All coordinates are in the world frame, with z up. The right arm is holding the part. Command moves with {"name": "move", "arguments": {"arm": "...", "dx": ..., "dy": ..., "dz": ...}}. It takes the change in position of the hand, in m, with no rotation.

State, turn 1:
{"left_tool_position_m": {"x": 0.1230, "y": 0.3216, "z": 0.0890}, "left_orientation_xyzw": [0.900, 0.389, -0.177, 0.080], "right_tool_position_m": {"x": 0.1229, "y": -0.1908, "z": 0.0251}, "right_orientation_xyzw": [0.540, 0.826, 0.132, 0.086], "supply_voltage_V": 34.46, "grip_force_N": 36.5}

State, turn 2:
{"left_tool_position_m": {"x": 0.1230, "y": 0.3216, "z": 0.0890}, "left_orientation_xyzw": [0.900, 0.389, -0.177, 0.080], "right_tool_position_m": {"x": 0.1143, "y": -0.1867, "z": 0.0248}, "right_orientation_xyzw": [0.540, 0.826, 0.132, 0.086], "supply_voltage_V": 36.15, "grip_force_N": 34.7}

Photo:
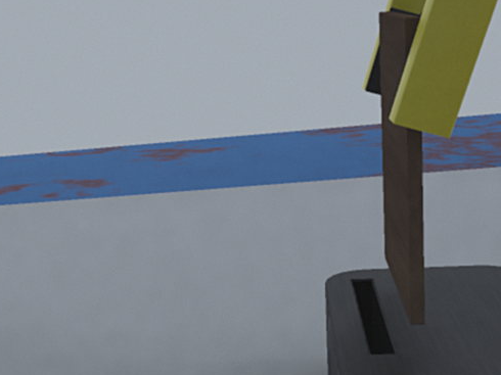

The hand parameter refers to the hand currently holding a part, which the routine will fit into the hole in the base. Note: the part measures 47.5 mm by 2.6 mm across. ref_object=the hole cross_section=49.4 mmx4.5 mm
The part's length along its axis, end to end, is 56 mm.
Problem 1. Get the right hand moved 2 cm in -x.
{"name": "move", "arguments": {"arm": "right", "dx": -0.0200, "dy": 0.0000, "dz": 0.0000}}
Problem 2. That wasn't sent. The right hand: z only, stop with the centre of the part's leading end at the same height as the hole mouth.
{"name": "move", "arguments": {"arm": "right", "dx": 0.0000, "dy": 0.0000, "dz": -0.0052}}
